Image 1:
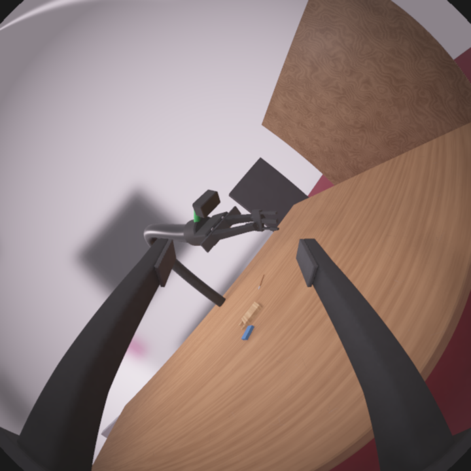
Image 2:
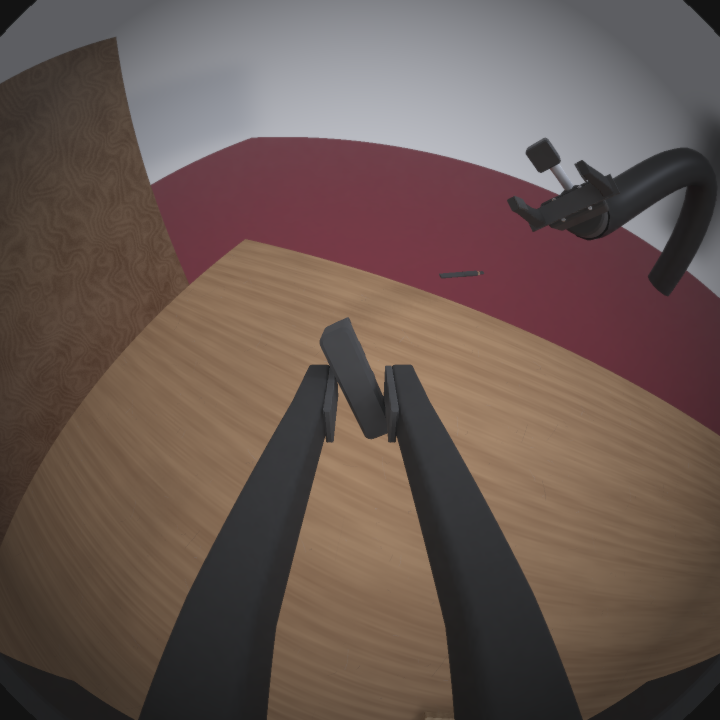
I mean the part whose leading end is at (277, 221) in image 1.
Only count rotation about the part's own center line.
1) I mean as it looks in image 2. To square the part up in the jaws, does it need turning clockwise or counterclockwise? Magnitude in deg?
clockwise, 23°
